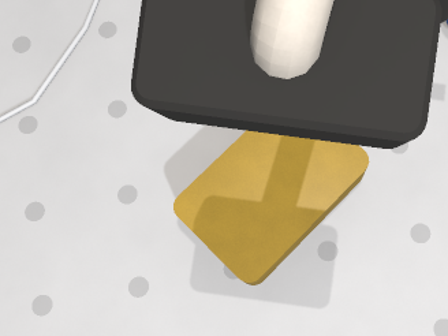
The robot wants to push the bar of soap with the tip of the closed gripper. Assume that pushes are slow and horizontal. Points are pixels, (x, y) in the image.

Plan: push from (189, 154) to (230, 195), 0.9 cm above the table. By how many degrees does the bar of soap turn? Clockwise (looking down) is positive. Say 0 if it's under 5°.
-22
